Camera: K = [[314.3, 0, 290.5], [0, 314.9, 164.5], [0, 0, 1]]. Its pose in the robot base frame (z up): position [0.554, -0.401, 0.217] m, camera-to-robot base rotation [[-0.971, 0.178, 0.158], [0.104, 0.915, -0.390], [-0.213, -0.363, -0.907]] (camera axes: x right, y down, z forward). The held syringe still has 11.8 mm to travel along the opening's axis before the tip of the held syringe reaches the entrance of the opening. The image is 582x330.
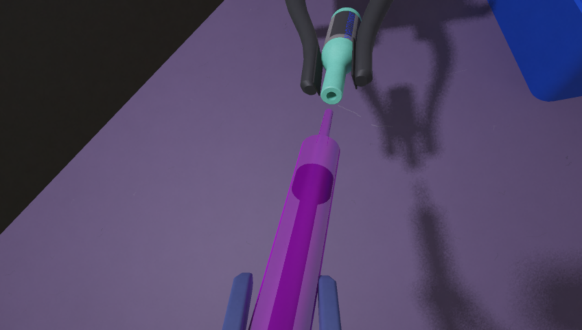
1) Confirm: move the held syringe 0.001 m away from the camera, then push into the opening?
Not yet. Tilt the held syringe's tail end 3° away from the camera, pivoting on its tip. Then make that move, and push it straight in.

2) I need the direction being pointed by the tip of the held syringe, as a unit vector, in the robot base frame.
[-0.23, -0.88, -0.41]

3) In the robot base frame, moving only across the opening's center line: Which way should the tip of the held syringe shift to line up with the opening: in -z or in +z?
-z

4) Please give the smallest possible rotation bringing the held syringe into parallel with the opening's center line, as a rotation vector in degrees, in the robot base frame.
[-3, 1, 0]

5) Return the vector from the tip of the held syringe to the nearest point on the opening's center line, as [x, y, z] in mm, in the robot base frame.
[0.6, 0.3, -1.1]
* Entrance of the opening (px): (331, 96)
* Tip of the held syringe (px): (329, 112)
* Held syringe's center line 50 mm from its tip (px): (304, 221)
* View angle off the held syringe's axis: 36°
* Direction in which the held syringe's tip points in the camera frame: [0.21, -0.70, 0.68]
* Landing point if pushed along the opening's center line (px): (332, 93)
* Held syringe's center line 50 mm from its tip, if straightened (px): (306, 226)
